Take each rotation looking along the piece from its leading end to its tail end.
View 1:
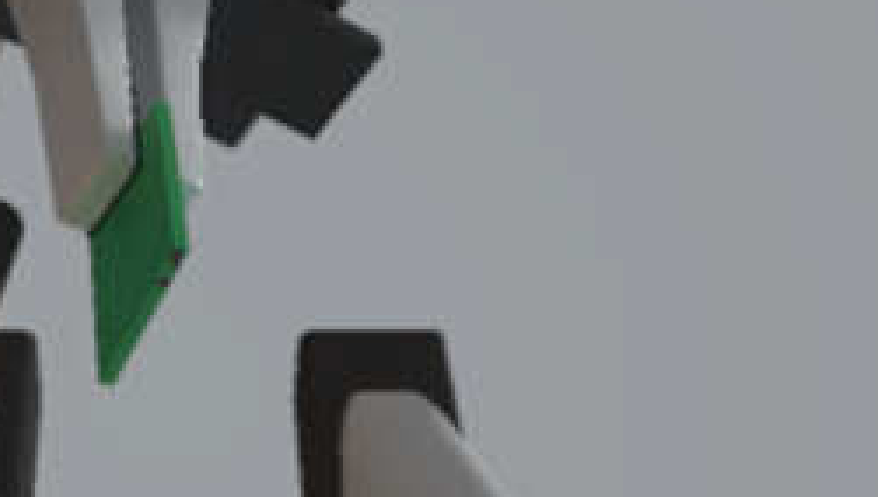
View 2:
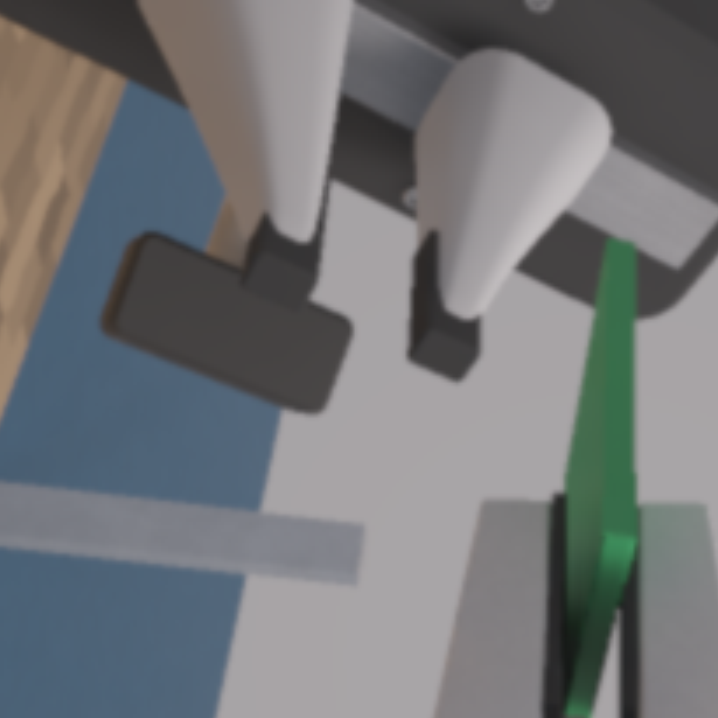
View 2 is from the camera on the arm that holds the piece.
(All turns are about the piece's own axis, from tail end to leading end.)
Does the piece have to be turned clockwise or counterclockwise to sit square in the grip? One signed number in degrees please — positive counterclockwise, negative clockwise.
-8

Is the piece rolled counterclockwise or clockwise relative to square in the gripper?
counterclockwise
